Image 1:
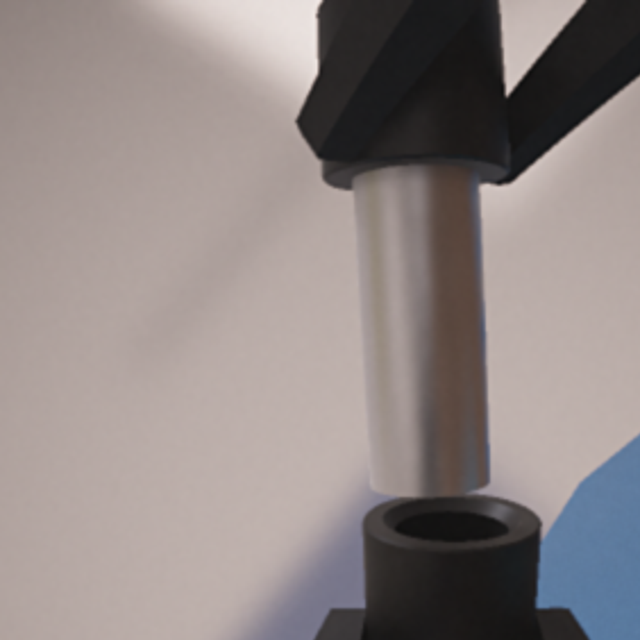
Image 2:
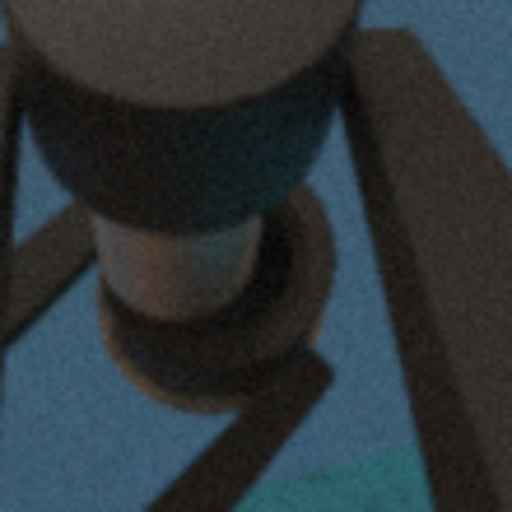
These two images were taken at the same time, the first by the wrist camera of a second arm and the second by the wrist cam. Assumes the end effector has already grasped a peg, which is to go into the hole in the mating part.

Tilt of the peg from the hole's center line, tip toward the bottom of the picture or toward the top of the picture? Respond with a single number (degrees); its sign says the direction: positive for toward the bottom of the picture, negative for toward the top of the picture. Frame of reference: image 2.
3.7

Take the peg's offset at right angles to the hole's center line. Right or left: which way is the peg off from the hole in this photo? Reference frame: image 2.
It's off to the left.
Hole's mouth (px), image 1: [452, 517]
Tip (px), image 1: [430, 482]
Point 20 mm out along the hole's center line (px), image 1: [453, 396]
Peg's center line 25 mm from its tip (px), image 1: [422, 320]
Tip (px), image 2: [176, 243]
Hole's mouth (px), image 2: [218, 254]
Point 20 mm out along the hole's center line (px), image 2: [224, 214]
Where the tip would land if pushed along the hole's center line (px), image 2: [176, 256]
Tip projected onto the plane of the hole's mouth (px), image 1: [430, 524]
